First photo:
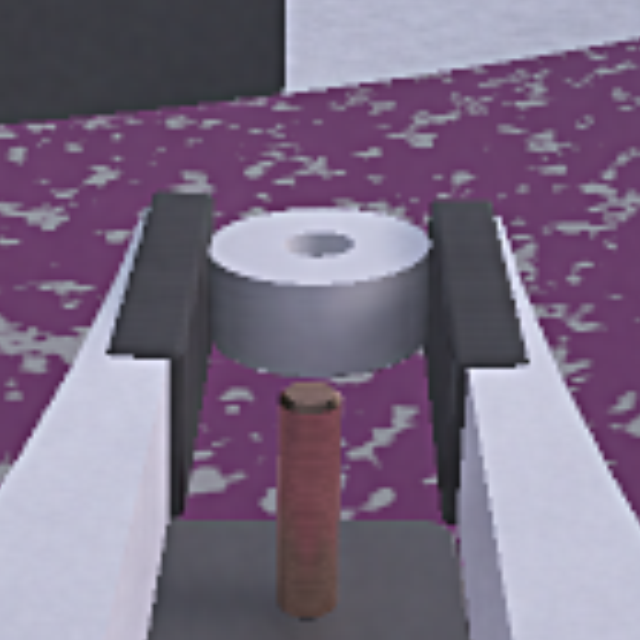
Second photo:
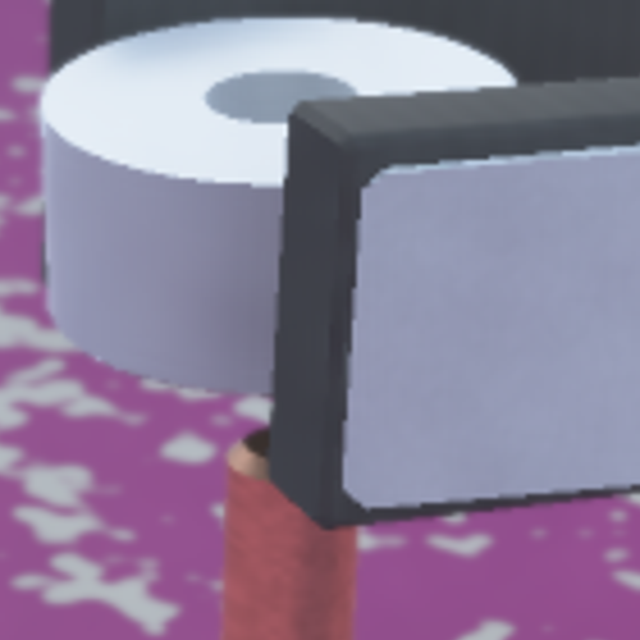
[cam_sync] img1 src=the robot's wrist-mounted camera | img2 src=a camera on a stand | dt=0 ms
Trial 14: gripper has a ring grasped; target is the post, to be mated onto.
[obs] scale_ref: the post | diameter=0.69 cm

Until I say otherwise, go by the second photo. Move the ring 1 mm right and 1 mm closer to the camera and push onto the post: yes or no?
No. Swing the ring's top 2° right and 3° farther from the camera, pivoting on its lower end. Then make that move, and guide it straight on.
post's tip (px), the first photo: [310, 392]
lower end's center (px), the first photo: [320, 334]
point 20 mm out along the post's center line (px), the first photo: [312, 229]
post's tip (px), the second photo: [295, 443]
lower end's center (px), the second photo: [282, 303]
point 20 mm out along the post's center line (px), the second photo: [312, 53]
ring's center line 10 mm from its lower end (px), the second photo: [281, 110]
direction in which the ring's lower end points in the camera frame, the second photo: [0.01, 0.85, 0.53]
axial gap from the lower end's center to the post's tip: 7 mm
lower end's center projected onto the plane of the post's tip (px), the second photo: [276, 437]
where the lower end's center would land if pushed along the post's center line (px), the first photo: [319, 390]
